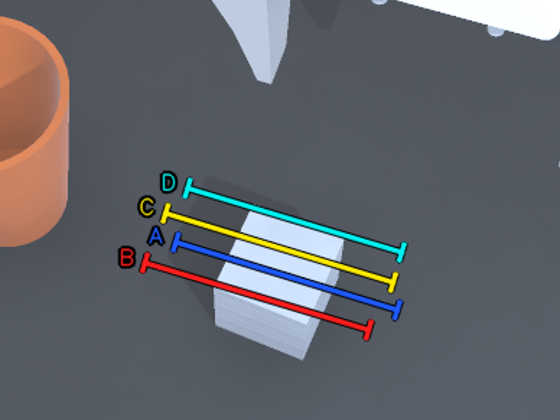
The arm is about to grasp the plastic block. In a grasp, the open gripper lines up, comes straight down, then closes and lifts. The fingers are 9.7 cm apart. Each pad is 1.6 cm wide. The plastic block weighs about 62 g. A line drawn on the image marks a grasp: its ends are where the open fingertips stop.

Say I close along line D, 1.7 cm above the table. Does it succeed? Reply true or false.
false
